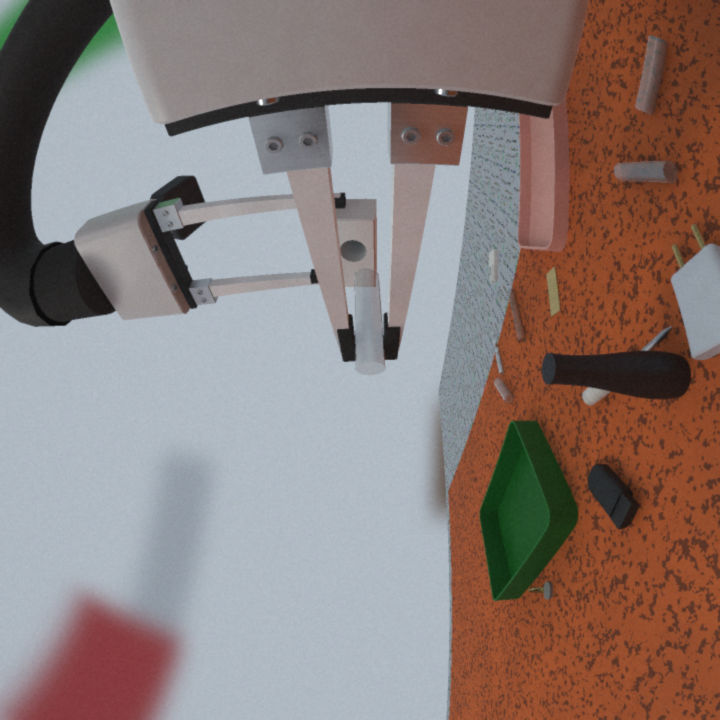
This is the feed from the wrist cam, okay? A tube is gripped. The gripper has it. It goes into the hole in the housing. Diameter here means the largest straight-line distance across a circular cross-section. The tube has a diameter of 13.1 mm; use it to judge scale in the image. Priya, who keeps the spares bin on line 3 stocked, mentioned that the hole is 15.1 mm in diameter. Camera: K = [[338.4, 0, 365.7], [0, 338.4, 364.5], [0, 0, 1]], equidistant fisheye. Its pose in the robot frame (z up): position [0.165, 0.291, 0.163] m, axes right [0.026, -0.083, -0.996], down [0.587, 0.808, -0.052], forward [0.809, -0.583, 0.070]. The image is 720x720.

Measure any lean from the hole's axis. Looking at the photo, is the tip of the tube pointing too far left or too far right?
It's pointing too far left.
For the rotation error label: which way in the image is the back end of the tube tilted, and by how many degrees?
Right, 6°
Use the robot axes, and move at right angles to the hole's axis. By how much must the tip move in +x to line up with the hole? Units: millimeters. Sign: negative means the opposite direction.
-3.0
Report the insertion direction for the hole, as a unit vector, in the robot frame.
[0.00, -1.00, 0.02]
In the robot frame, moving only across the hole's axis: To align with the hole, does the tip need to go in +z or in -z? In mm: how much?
+z, 8.5 mm
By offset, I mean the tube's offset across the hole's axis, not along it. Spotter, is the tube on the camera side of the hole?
No
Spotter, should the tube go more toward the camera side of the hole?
Yes
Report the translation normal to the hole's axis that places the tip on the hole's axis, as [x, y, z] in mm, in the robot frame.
[-3.0, 0.2, 8.5]
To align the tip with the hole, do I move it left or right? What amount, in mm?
left, 8.9 mm
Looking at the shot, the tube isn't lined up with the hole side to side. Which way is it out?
Right
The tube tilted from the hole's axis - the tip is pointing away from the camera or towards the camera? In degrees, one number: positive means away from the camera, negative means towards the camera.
-8
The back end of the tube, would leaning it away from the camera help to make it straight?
No
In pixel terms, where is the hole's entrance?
(353, 251)
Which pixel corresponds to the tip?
(366, 275)
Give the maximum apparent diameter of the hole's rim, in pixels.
27 px
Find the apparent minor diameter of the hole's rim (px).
21 px
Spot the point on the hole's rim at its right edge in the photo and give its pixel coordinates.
(366, 252)
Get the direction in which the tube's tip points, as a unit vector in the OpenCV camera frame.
[-0.03, -0.89, 0.46]
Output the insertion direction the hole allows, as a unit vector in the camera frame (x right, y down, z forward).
[0.06, -0.81, 0.58]
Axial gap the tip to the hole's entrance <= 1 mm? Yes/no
no
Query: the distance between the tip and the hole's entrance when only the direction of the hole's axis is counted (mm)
18.4 mm
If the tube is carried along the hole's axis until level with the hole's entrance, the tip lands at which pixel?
(368, 255)
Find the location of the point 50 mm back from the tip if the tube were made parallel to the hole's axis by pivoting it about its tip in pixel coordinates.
(359, 350)
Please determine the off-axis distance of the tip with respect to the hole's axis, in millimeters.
9.0 mm
